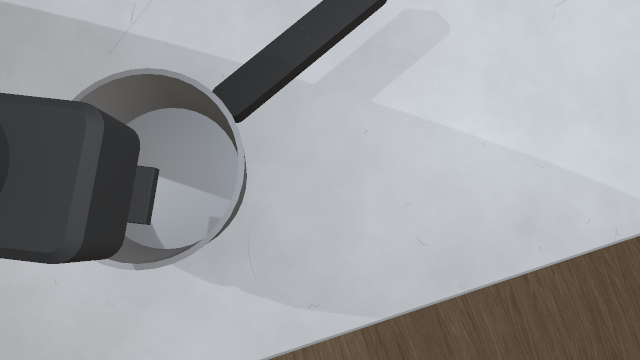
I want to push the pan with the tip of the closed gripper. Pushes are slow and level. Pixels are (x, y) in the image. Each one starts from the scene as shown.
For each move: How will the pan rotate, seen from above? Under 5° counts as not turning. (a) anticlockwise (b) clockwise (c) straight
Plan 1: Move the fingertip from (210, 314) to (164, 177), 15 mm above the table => b
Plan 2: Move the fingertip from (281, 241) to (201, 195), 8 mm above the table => b
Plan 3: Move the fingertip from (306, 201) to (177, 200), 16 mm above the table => b
